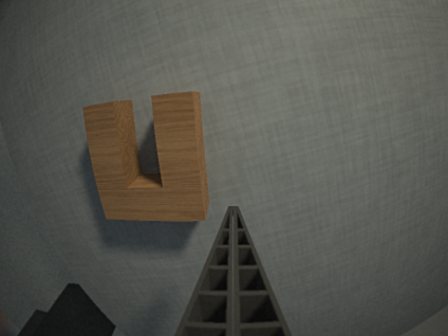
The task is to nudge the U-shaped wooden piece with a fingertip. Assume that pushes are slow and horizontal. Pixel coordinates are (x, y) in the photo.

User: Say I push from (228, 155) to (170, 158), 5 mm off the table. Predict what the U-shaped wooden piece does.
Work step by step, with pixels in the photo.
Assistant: In the photo, it goes mostly left.
The center of mass is at (148, 163). Projected to the push's height, it's at (153, 159).
The push's line passes through the center of mass.
Pushing left, through the center of mass, slides it with almost no turn.
Answer: It slides along with almost no turn.
